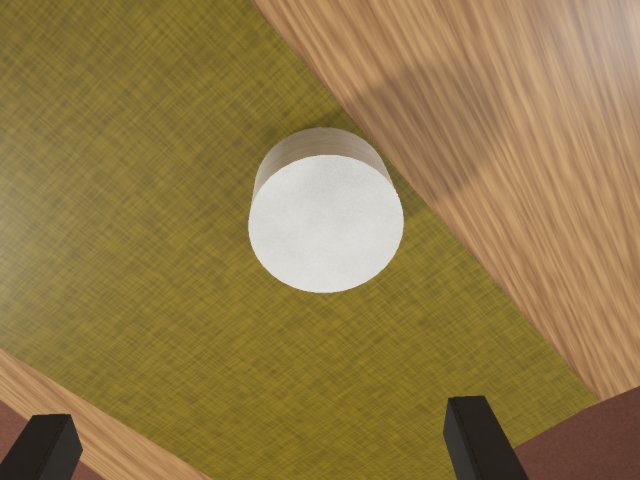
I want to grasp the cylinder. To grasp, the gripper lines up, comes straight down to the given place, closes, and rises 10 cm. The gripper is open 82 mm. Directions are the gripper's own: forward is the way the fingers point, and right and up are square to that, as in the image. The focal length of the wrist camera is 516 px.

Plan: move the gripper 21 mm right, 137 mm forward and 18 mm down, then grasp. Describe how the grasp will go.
It's held firmly, and lifts cleanly.

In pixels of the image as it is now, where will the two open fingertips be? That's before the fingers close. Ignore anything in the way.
(238, 220) and (411, 215)

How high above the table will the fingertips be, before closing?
25 mm
